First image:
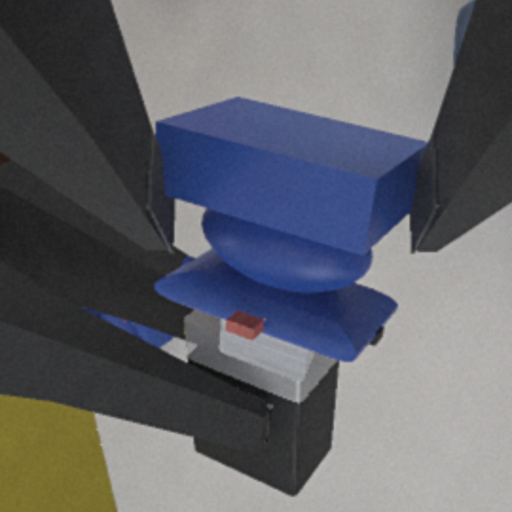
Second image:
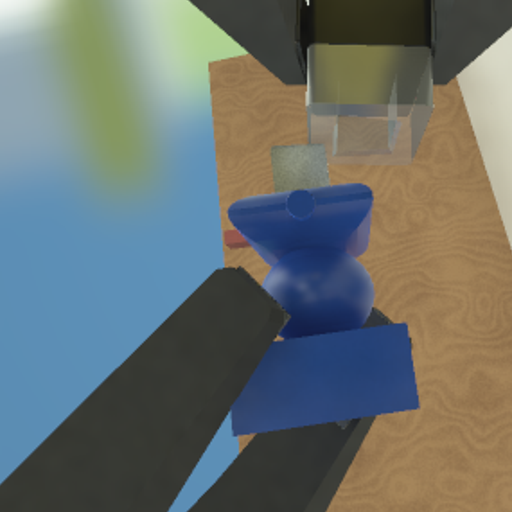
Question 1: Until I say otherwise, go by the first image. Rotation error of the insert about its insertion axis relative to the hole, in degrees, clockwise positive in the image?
-2.8
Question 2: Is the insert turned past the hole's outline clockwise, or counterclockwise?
counterclockwise
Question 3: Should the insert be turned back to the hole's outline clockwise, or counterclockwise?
clockwise
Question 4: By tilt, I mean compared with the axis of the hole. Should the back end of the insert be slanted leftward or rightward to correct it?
It should be slanted leftward.
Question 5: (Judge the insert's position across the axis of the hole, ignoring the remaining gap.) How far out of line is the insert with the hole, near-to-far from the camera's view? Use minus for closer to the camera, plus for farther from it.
-14.2 mm
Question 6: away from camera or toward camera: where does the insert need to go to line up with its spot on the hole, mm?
away from camera, 14.2 mm
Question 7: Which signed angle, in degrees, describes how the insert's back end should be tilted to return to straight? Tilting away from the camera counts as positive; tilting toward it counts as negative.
-6.1°
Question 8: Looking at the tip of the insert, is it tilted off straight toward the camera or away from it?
Toward
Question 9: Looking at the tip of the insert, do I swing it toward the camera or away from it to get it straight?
Away
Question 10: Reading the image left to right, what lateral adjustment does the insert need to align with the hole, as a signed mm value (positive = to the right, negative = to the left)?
-1.5 mm
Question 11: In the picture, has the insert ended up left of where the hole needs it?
No
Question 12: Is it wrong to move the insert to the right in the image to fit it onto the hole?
Yes
